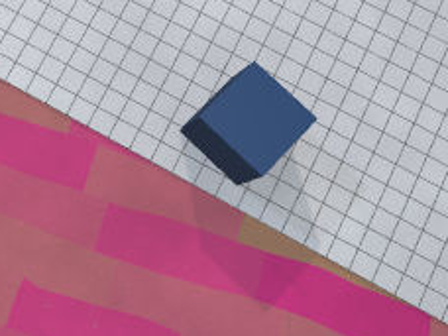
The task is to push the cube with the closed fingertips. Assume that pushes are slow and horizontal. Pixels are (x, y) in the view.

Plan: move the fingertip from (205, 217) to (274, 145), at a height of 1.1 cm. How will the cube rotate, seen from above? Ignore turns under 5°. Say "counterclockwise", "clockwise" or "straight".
counterclockwise
